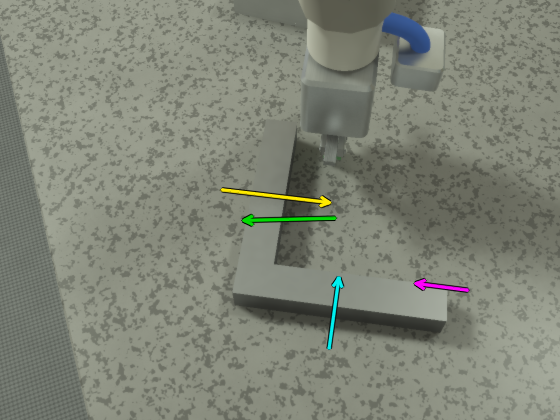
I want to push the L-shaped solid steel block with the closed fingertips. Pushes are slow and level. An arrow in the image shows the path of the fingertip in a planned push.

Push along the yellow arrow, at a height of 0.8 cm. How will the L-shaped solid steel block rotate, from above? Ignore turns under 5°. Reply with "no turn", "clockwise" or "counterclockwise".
clockwise
